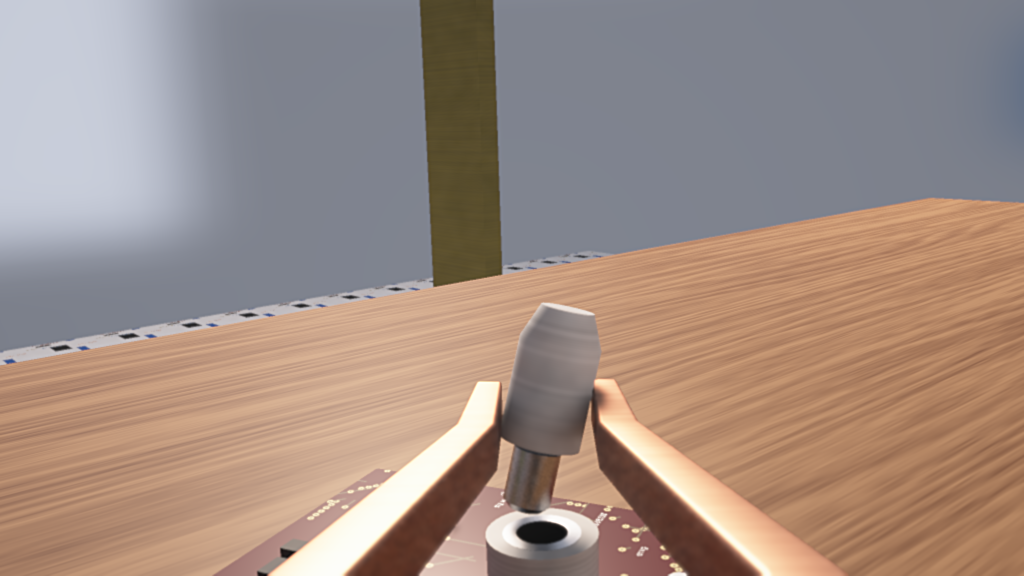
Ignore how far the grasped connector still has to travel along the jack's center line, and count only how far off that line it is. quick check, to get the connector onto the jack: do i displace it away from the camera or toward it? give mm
toward the camera, 6.1 mm
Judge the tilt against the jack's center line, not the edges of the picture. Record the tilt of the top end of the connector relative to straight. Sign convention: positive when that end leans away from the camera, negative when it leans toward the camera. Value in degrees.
7°
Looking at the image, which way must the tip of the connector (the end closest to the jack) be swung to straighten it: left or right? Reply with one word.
right
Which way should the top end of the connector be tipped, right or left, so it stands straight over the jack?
It should be tipped left.
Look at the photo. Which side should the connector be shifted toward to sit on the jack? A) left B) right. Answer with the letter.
B
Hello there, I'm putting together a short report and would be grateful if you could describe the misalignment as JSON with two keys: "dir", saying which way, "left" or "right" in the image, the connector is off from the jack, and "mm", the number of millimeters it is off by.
{"dir": "left", "mm": 3.3}
